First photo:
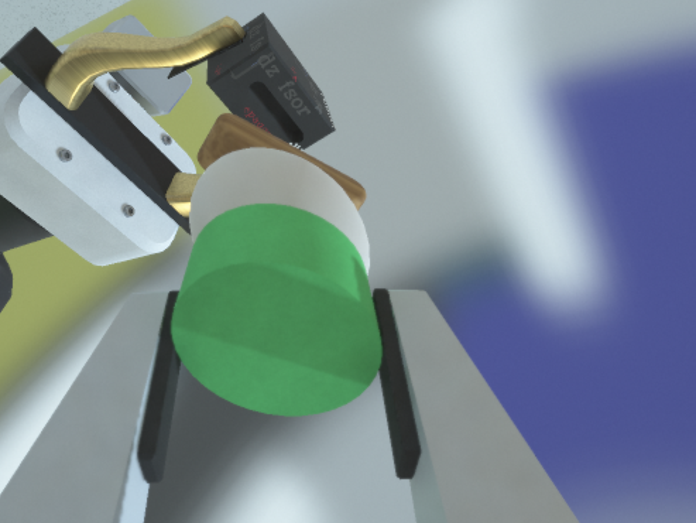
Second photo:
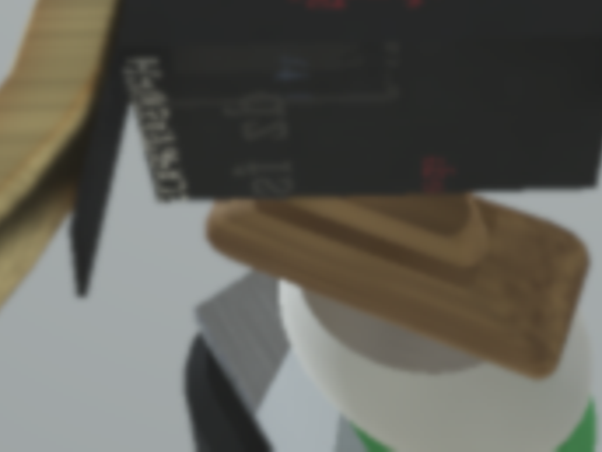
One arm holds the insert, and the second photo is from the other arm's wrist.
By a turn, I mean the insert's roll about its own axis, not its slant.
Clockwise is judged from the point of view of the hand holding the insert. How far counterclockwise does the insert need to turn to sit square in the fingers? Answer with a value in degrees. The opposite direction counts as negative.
30.2

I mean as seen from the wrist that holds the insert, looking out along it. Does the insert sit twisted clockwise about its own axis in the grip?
Yes
